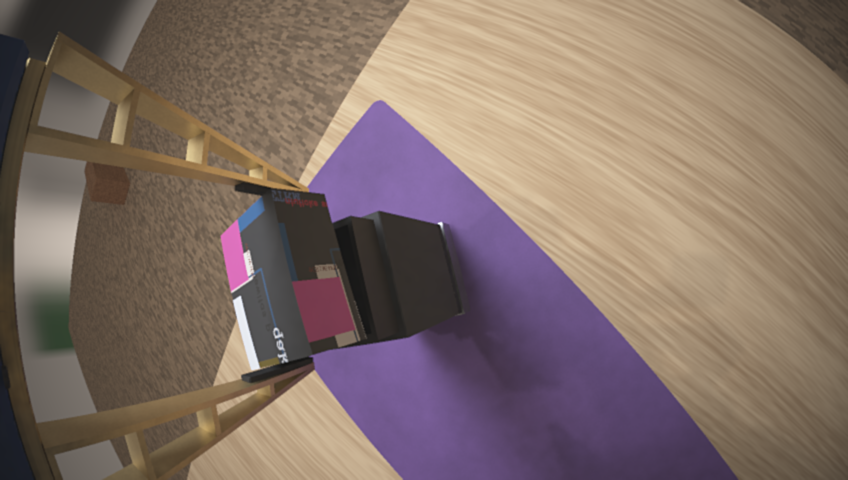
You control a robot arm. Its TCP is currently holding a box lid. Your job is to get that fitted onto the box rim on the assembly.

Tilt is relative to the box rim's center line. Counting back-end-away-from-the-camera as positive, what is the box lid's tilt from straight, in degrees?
9 degrees

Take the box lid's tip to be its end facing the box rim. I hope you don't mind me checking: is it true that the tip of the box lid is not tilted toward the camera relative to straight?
No

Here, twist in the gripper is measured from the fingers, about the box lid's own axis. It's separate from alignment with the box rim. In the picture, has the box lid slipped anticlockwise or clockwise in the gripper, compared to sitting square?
anticlockwise

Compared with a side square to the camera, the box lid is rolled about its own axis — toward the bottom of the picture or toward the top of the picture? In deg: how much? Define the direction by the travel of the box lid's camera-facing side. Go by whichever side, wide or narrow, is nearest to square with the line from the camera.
up, 13 degrees

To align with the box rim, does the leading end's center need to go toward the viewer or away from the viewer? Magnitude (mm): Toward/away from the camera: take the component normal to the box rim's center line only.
0 mm

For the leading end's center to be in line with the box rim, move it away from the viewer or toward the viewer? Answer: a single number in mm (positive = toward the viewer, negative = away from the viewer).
0

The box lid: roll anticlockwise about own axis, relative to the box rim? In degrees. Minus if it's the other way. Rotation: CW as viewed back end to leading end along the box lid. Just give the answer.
+6

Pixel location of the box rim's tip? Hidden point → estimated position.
(327, 287)

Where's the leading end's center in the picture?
(309, 281)

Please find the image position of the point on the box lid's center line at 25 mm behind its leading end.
(261, 286)

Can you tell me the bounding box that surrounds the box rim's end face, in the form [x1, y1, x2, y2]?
[286, 215, 378, 350]

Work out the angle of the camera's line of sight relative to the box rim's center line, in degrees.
39 degrees

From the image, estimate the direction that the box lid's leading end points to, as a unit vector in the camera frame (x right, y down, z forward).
[0.54, 0.00, 0.84]

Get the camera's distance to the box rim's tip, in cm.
16.8 cm

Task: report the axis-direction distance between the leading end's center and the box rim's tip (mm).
12 mm

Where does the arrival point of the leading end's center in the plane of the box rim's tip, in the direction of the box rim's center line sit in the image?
(326, 279)

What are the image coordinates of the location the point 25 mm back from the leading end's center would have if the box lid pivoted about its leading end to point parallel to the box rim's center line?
(267, 284)
